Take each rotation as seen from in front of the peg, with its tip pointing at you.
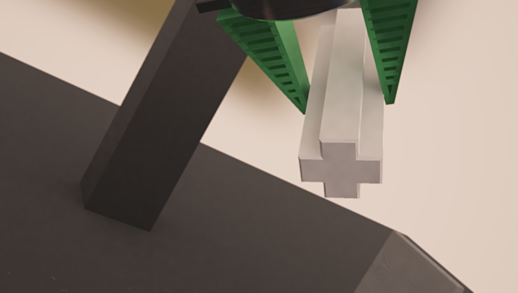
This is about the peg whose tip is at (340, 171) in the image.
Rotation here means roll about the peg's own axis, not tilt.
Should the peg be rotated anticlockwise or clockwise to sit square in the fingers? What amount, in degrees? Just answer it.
10 degrees anticlockwise
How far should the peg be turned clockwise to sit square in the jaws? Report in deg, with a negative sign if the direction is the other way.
-10
